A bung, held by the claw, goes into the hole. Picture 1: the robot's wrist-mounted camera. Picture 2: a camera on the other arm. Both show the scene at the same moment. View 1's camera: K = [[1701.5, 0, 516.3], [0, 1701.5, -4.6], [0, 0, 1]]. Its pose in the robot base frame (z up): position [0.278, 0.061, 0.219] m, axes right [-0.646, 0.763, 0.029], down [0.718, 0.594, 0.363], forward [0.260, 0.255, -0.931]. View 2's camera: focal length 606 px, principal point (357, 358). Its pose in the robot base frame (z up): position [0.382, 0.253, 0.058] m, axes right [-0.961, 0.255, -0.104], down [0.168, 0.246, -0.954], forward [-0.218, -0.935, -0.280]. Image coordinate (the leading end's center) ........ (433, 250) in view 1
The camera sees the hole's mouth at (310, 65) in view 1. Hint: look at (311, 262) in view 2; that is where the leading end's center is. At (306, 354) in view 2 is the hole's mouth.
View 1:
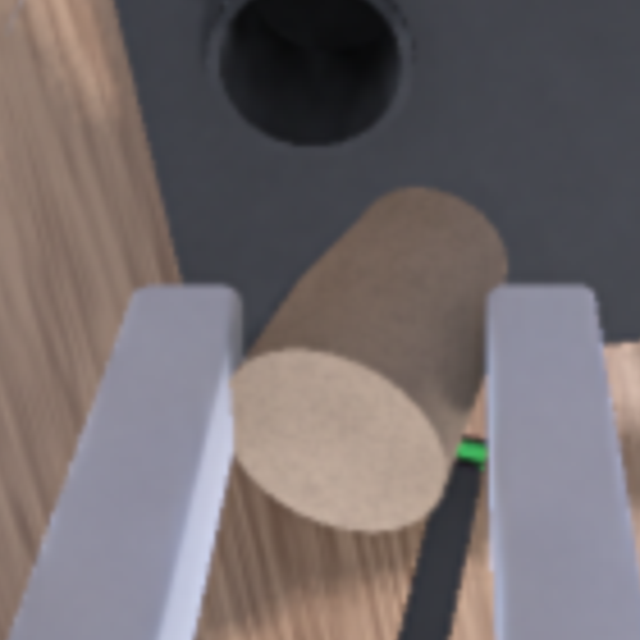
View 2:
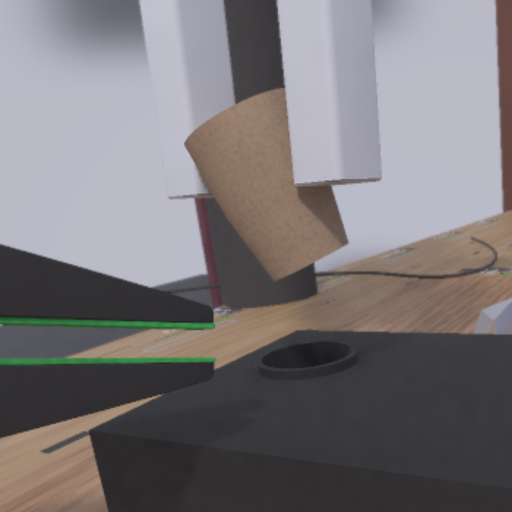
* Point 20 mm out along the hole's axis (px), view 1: (296, 132)
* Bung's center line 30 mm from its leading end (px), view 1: (340, 427)
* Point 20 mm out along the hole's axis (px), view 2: (296, 278)
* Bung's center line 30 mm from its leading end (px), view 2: (244, 130)
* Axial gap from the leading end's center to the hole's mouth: 25.9 mm
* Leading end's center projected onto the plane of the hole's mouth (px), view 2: (325, 375)
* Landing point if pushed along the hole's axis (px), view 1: (437, 152)
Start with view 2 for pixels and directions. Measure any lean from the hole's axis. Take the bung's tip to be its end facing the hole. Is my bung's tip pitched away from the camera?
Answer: No.
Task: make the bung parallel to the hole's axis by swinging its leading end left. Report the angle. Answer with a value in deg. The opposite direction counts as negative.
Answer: 20
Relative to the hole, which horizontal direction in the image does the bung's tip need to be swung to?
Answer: Left
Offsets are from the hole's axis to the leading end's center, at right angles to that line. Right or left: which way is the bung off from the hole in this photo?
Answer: It's off to the right.
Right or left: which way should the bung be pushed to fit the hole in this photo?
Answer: It should be pushed to the left.
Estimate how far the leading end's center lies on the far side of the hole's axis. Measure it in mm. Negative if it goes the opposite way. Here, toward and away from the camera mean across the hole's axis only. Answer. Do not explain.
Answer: -20.3
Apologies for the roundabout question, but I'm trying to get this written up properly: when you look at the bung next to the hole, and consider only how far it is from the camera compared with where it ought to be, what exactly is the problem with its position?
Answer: It's too close to the camera
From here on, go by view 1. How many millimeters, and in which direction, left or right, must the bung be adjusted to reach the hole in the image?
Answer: 17.8 mm, left
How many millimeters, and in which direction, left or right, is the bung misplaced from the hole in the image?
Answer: 17.8 mm, right
